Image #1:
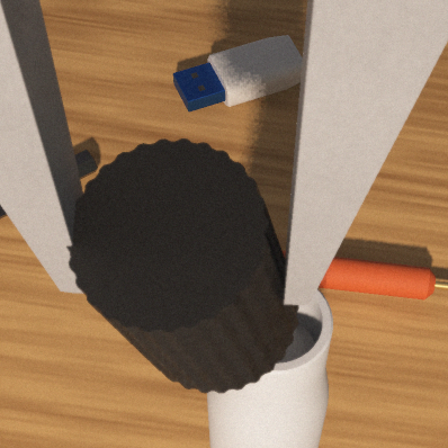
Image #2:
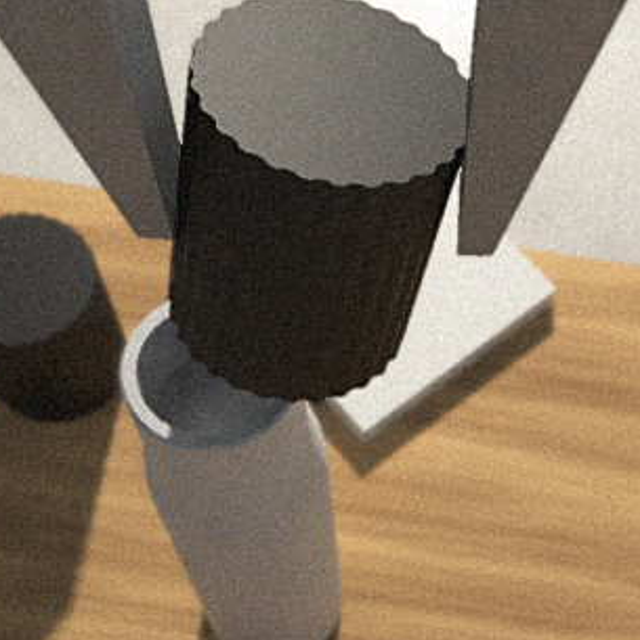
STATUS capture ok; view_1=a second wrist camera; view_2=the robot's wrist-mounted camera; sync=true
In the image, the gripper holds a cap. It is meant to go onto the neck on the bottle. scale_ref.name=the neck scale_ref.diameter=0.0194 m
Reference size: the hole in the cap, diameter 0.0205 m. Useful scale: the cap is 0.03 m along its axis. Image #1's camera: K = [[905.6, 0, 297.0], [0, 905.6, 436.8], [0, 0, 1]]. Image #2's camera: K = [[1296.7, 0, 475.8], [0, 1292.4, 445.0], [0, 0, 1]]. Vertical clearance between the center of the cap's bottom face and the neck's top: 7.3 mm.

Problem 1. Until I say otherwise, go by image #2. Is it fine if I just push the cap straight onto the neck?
No. Tilt the cap's rear end 13 degrees left and 9 degrees towards the camera, pivoting on its lower end. Move the cap 9.3 mm left and 1.5 mm towards the camera. Then guide it straight on.
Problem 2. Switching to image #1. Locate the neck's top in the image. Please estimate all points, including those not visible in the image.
(273, 319)
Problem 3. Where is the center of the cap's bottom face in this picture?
(218, 314)
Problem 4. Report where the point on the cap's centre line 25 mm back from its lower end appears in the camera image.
(176, 249)
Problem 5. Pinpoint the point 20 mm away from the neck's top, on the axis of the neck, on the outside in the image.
(279, 247)
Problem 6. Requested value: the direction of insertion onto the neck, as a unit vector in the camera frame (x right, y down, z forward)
[-0.06, 0.39, 0.92]
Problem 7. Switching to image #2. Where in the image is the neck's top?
(210, 367)
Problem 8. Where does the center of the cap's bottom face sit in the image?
(289, 307)
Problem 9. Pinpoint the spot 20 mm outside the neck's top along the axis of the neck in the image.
(184, 272)
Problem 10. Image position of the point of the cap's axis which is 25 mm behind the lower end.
(326, 126)
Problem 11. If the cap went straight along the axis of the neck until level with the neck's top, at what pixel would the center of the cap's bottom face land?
(293, 340)
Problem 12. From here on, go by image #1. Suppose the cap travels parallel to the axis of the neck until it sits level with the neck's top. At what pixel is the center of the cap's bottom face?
(218, 338)
